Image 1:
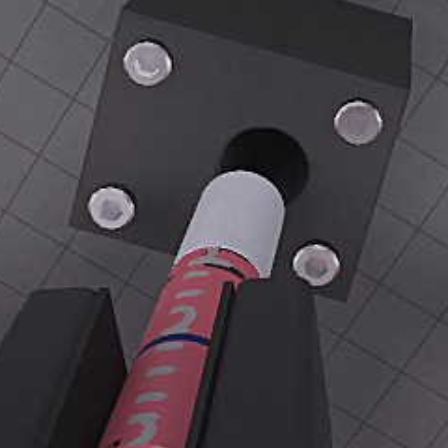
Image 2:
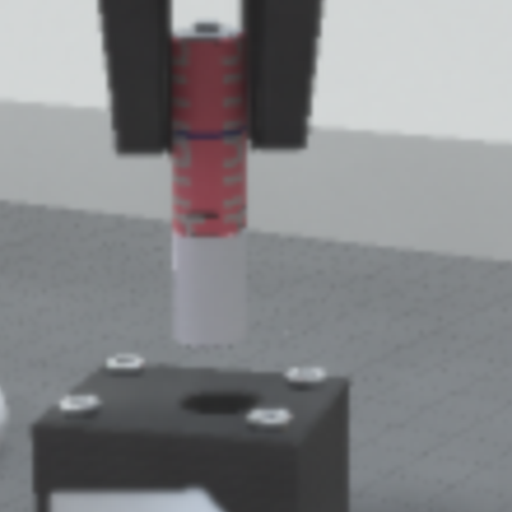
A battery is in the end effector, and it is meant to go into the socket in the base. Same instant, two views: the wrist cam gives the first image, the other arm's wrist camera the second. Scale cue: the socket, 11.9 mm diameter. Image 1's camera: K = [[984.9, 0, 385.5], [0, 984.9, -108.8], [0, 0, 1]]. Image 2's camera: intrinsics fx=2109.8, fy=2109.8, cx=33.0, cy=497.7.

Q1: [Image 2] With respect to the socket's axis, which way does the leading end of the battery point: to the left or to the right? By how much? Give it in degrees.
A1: 0°
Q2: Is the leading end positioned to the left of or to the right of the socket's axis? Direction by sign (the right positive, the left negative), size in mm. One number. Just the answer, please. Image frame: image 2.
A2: -1.2
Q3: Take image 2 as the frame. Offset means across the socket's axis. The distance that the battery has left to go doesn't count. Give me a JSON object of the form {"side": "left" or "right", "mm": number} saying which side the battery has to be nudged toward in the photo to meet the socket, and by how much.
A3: {"side": "right", "mm": 1.2}
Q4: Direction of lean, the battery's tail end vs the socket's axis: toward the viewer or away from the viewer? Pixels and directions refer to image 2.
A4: Toward
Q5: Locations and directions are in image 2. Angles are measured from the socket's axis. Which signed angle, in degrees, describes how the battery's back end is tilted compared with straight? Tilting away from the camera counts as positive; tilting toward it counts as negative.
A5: -3°
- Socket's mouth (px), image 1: (263, 171)
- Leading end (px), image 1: (242, 208)
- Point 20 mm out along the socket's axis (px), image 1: (236, 252)
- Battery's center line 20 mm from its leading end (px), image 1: (208, 311)
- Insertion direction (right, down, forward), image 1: [0.03, -0.18, 0.98]
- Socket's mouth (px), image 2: (219, 400)
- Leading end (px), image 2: (211, 338)
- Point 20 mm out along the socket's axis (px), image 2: (218, 267)
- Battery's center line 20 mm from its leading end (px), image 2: (209, 203)
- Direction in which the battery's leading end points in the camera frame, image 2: [0.05, 0.92, 0.38]
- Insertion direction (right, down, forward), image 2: [0.04, 0.94, 0.34]
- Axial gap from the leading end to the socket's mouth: 9.5 mm
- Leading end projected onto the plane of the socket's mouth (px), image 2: (212, 401)
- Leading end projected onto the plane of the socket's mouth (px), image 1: (255, 172)
